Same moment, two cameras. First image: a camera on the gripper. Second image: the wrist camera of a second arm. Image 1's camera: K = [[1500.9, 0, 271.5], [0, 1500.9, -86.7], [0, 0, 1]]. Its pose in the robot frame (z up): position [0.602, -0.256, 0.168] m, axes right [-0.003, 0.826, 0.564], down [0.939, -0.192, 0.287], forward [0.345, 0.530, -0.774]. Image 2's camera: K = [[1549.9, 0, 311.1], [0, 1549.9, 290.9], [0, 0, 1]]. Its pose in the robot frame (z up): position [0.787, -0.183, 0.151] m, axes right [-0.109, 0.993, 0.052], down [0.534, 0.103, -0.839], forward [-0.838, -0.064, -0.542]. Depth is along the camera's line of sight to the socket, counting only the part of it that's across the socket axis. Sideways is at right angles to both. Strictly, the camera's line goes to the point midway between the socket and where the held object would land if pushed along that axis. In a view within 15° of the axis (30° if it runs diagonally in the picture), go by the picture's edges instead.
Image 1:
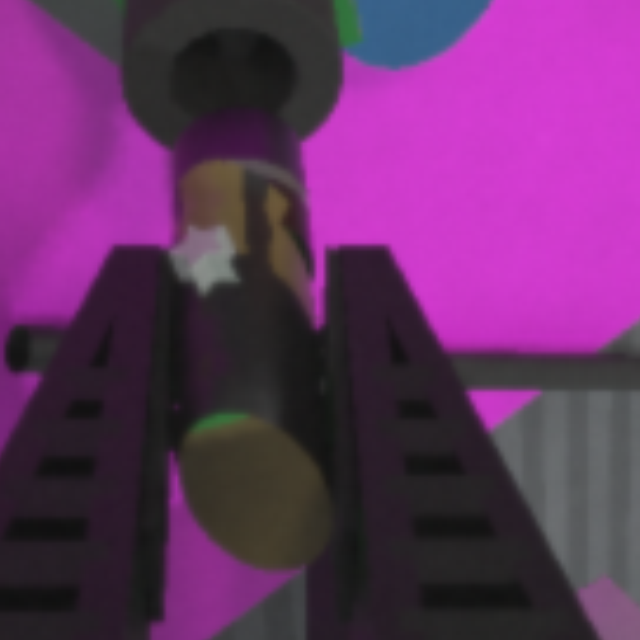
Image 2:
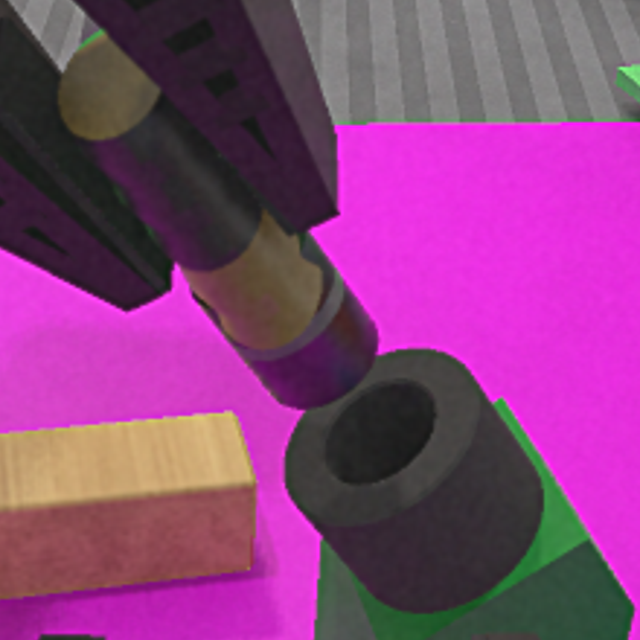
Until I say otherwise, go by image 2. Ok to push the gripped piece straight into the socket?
Yes. It's lined up and straight, so guide it straight in.
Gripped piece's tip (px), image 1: (237, 154)
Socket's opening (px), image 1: (232, 81)
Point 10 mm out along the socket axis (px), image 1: (236, 149)
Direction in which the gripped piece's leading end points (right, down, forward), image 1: [-0.06, -0.52, 0.85]
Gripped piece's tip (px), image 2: (325, 361)
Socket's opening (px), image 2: (377, 431)
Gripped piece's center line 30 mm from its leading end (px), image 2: (152, 133)
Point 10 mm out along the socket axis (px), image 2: (328, 367)
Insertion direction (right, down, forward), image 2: [0.48, 0.65, 0.59]
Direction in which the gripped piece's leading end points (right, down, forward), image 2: [0.48, 0.65, 0.59]
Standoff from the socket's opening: 10.7 mm
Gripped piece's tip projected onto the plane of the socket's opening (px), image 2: (377, 430)
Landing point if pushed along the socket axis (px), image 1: (233, 81)

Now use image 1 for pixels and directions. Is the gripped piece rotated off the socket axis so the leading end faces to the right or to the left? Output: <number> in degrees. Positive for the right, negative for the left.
0
